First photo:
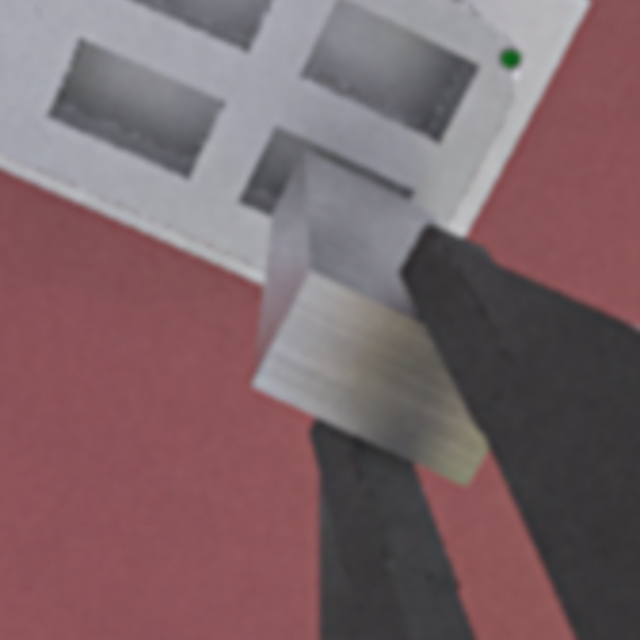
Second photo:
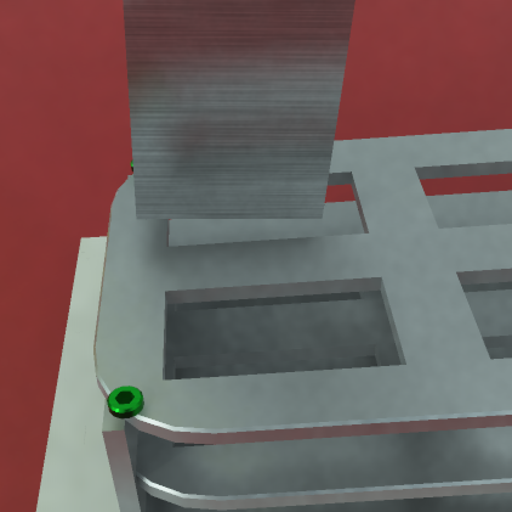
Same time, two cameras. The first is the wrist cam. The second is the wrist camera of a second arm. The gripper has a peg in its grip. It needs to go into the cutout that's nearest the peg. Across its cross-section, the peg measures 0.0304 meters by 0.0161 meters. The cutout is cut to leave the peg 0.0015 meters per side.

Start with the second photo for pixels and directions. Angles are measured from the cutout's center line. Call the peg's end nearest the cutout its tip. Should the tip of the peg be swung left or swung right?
It should be swung right.
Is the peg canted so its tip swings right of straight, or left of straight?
Left
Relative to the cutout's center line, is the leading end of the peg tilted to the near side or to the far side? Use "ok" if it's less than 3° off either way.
far side
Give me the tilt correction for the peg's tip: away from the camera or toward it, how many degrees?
Toward the camera, 6°
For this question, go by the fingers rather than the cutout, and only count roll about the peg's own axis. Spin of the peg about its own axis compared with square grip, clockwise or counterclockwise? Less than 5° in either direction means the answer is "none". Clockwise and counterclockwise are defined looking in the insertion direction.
none
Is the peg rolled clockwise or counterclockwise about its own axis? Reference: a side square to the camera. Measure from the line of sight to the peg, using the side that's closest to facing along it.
counterclockwise
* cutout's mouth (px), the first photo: (326, 196)
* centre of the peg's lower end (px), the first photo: (352, 214)
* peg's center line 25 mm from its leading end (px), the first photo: (358, 238)
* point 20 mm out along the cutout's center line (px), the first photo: (331, 227)
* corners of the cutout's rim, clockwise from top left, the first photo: (275, 124), (415, 190), (375, 265), (237, 202)
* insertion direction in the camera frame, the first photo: [0.12, -0.39, 0.91]
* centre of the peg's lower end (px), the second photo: (227, 187)
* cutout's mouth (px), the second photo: (263, 207)
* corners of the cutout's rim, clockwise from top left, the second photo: (168, 184), (351, 171), (369, 233), (166, 246)
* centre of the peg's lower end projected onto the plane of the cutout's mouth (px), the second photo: (229, 209)
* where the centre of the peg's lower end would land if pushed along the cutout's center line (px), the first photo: (351, 208)
